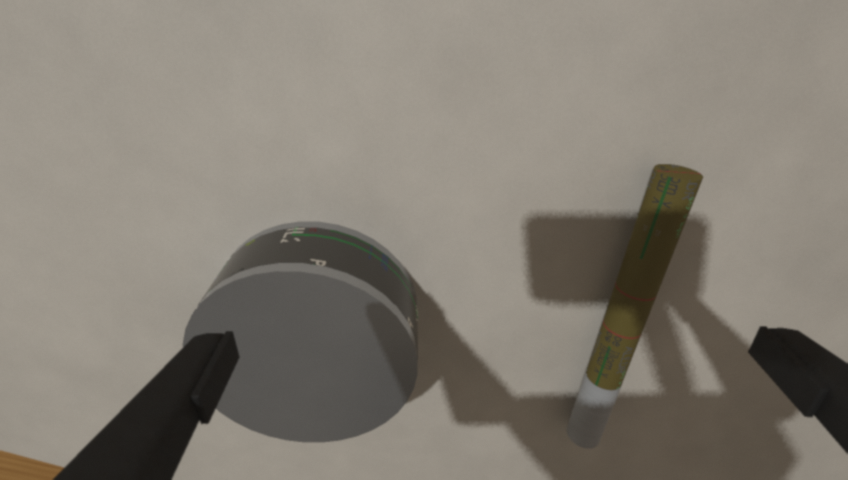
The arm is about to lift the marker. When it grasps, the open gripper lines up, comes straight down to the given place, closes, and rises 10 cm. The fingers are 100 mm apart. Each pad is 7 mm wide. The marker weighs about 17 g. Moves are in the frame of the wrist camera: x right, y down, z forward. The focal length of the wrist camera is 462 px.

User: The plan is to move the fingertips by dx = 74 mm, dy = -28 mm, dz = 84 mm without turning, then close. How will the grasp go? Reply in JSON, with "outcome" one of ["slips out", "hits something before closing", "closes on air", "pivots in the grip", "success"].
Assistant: {"outcome": "success"}

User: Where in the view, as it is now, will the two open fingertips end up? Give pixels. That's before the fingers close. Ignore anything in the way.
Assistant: (525, 219) and (789, 218)

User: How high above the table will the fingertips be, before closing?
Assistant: 6 mm
